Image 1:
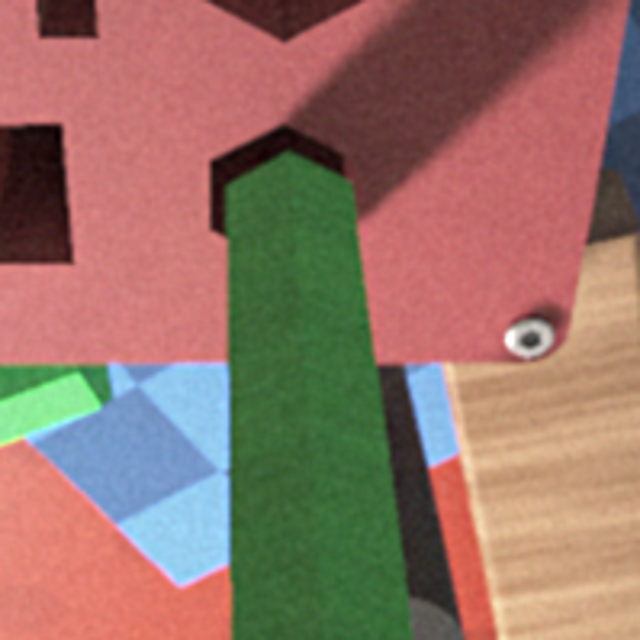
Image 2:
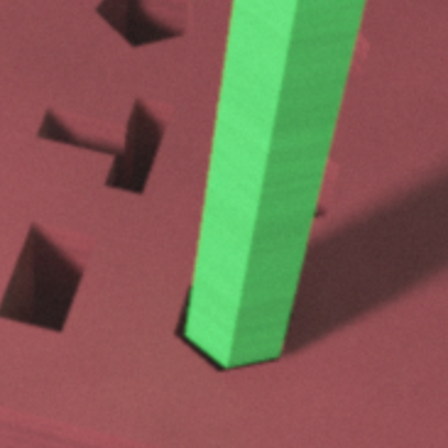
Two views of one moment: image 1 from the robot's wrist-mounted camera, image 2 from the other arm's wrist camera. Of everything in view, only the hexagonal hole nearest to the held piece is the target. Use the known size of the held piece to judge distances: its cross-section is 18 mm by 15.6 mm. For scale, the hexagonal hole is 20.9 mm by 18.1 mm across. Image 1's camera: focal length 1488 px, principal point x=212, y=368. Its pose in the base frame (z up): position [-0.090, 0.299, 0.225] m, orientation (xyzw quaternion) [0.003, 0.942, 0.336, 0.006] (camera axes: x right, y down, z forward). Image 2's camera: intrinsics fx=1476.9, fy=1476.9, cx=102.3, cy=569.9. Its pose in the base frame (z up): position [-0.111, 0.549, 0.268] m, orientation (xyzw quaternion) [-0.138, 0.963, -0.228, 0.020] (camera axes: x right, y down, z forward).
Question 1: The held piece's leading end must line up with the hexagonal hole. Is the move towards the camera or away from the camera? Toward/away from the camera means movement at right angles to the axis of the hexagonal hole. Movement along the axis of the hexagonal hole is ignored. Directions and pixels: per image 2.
Away
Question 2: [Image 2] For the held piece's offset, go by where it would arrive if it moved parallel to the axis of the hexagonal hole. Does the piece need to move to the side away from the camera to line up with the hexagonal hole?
Yes
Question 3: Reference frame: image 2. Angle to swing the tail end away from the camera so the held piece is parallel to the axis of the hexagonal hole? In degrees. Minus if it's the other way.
-1
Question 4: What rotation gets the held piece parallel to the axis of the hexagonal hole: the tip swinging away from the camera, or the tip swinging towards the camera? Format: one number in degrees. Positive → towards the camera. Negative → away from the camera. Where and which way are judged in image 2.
-1
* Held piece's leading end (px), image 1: x=289, y=215
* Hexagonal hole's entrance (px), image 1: x=281, y=195
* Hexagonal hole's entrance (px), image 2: x=233, y=322
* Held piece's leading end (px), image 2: x=238, y=323
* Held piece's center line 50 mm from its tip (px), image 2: x=281, y=99
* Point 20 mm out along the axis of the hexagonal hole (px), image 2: x=247, y=245
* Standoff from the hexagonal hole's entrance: 2.1 mm
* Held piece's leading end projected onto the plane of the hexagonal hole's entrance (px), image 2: x=237, y=331
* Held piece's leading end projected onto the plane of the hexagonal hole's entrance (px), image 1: x=288, y=206
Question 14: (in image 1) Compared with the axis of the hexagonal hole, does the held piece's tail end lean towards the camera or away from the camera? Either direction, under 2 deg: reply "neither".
neither
